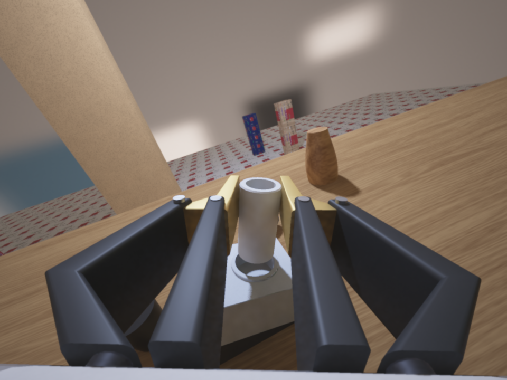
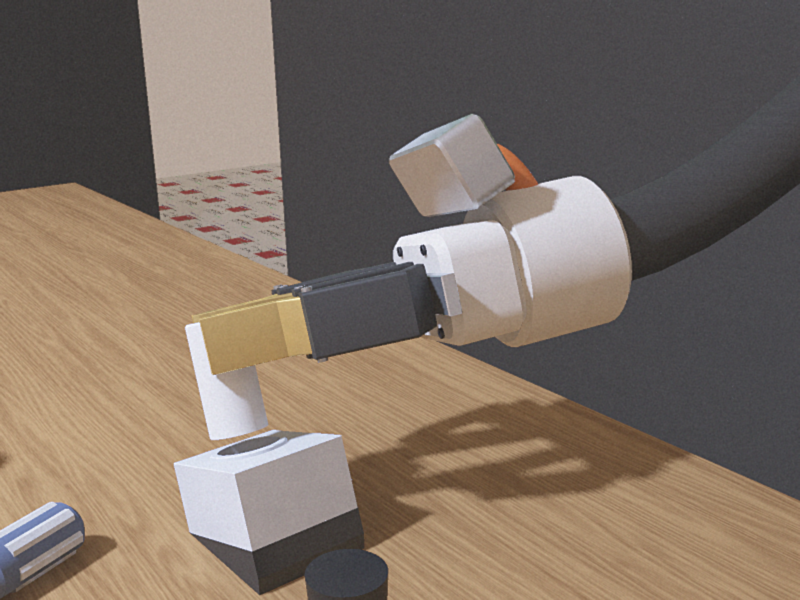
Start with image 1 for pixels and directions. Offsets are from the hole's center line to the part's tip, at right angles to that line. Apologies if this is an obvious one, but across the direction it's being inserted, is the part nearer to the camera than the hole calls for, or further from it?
further
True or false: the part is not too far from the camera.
False
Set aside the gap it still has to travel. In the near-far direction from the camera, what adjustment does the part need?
Move it nearer the camera.
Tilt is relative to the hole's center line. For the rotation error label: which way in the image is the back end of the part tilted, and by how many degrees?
Right, 2°
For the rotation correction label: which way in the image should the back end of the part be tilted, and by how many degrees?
Left, 2°
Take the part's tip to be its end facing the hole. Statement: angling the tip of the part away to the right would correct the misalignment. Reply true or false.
true
